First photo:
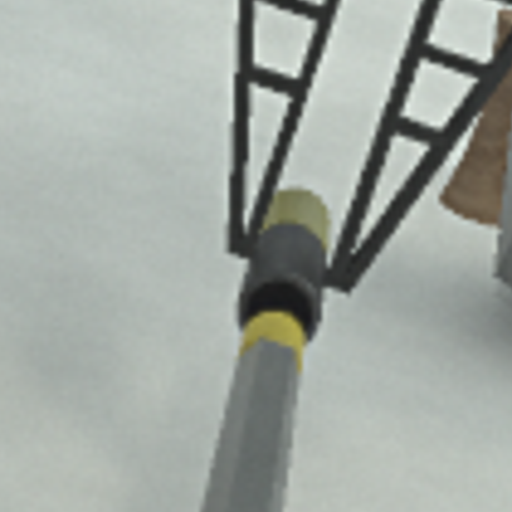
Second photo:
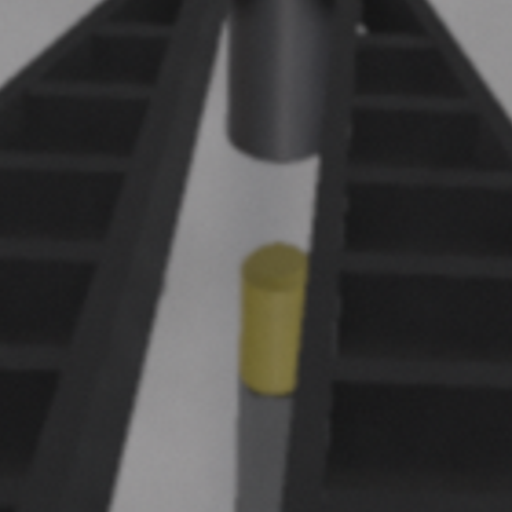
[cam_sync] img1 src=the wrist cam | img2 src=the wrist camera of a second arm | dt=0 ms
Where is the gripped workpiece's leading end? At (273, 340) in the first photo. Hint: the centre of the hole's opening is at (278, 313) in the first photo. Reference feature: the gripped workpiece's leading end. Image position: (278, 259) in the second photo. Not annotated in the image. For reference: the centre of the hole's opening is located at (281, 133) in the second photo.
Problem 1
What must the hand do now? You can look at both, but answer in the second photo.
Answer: It's lined up and straight, so guide it straight in.
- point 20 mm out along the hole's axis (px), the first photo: (271, 350)
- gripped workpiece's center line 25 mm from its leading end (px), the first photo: (264, 392)
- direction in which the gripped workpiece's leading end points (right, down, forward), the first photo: [-0.04, -0.24, 0.97]
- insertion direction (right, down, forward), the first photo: [-0.04, -0.24, 0.97]
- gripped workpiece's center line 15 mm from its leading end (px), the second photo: (274, 382)
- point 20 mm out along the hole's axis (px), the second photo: (276, 303)
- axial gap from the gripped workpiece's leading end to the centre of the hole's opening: 14.7 mm
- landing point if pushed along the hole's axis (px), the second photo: (281, 133)
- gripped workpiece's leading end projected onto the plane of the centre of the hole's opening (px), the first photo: (278, 313)
